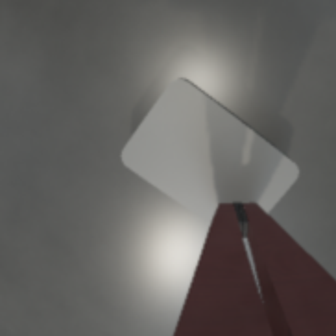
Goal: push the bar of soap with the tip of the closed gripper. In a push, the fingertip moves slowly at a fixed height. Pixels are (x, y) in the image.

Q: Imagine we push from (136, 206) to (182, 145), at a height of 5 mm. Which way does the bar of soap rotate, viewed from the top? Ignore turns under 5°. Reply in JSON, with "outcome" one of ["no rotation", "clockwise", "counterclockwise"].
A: {"outcome": "clockwise"}
